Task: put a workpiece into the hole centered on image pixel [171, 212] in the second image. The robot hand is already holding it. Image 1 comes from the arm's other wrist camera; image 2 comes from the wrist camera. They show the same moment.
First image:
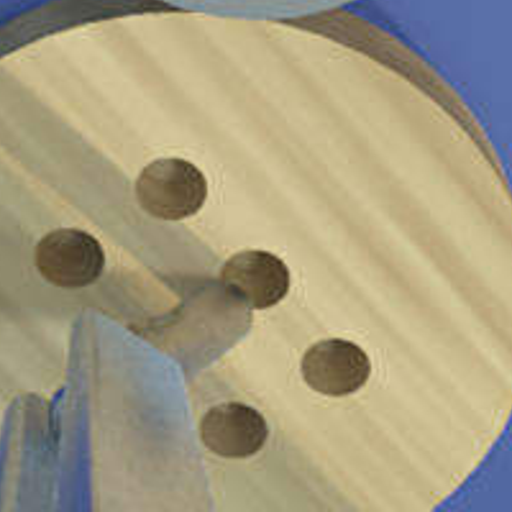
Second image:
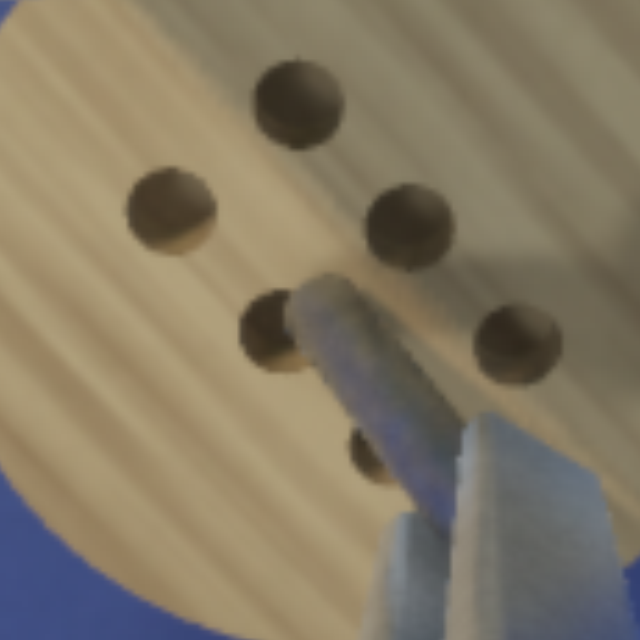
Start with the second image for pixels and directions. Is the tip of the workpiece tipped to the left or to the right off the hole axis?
Left
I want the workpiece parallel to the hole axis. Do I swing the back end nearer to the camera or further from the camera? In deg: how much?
Nearer, 13 deg
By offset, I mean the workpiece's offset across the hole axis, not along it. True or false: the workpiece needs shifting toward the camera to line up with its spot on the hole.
True
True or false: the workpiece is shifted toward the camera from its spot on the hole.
False
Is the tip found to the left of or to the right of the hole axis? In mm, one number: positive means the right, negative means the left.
12.7
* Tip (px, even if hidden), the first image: (226, 309)
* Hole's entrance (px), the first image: (335, 367)
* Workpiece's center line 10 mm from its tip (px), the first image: (188, 339)
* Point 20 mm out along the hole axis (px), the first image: (347, 499)
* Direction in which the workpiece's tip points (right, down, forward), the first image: [0.46, -0.07, 0.89]
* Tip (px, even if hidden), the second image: (317, 303)
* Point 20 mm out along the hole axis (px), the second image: (153, 290)
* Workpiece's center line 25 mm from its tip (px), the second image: (452, 479)
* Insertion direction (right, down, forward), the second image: [-0.08, -0.13, 0.99]
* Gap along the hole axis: 1.4 mm
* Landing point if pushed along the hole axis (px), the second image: (317, 298)
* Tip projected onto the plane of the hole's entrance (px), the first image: (226, 302)
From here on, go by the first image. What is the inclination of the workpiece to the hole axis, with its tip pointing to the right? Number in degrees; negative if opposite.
22
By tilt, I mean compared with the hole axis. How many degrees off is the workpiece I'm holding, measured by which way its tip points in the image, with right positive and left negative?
22°
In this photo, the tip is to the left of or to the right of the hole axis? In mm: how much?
Left, 11.2 mm
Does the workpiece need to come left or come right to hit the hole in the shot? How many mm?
Right, 11.2 mm
